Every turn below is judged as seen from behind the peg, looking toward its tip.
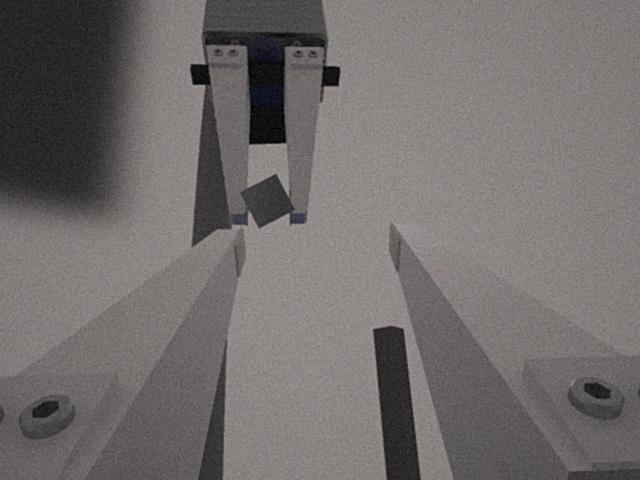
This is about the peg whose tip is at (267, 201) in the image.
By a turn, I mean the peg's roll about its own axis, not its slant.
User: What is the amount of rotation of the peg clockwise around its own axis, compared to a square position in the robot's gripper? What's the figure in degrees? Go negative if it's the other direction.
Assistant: +27
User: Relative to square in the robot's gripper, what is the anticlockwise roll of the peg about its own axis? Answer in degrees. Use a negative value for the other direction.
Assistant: -27
